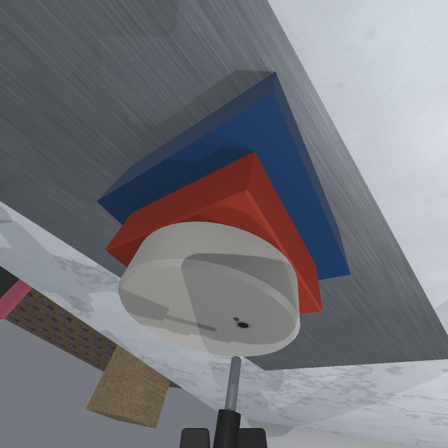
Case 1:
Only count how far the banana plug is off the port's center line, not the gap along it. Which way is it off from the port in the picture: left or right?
Left
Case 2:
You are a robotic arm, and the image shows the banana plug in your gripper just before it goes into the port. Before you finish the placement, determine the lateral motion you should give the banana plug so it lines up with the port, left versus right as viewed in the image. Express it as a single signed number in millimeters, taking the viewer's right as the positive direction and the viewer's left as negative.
+0.8 mm
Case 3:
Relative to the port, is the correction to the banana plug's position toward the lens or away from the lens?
Toward the lens
